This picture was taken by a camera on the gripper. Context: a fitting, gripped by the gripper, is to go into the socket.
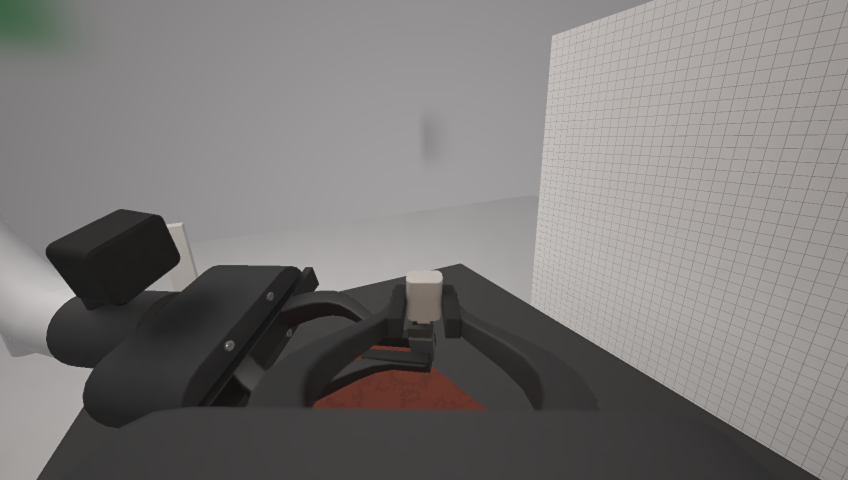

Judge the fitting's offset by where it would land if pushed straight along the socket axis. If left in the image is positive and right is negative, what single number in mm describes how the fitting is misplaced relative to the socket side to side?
-1.8 mm
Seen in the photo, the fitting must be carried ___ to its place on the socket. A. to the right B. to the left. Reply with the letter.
B
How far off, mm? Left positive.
-1.8 mm
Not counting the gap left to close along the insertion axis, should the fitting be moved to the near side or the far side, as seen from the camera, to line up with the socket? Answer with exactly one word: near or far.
far
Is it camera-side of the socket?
Yes.
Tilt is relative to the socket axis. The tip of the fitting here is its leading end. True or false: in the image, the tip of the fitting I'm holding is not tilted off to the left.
False
